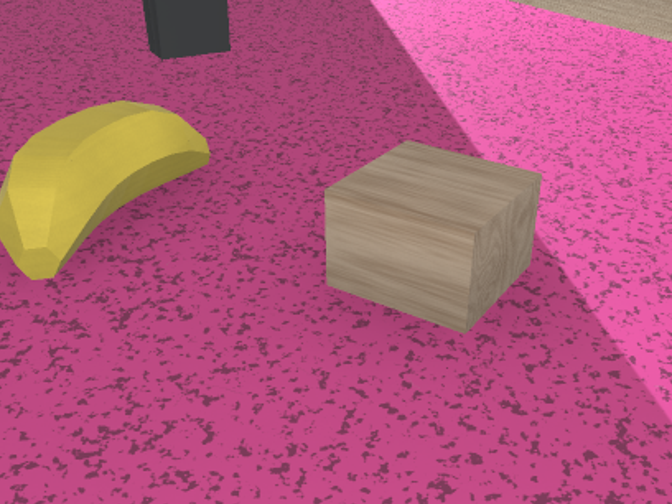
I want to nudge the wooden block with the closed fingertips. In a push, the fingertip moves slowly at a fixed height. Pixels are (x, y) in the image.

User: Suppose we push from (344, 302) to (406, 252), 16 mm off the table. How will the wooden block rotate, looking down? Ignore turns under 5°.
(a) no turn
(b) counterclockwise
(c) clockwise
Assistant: a
